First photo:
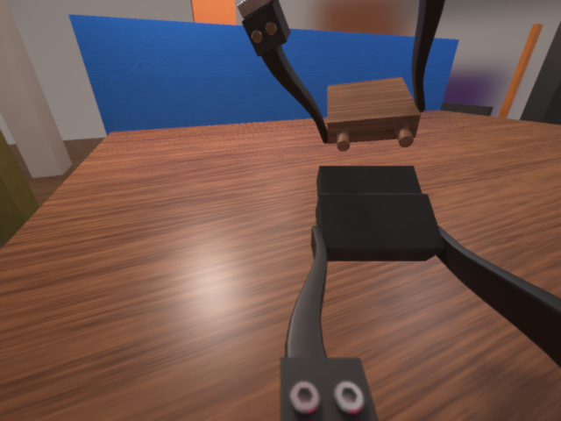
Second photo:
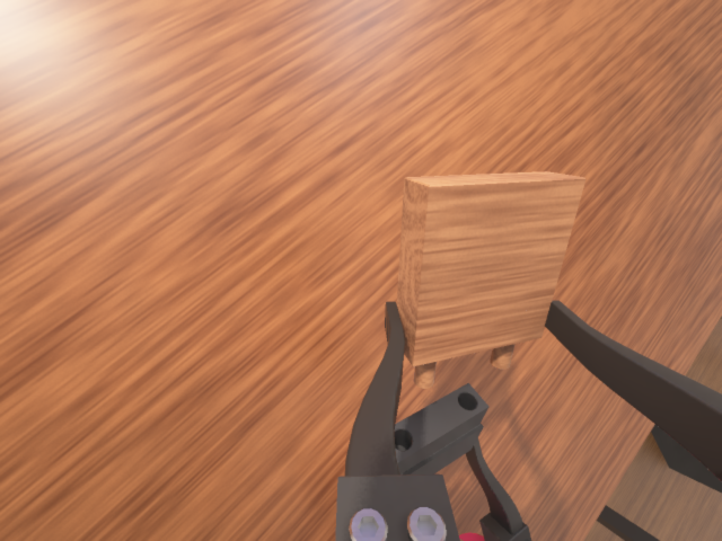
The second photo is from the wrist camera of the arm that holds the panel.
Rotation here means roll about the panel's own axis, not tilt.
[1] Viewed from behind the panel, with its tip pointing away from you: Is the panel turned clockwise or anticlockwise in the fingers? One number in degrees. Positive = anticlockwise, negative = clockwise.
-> 16

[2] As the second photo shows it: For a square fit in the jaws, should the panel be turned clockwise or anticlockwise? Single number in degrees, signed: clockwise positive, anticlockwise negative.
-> 16
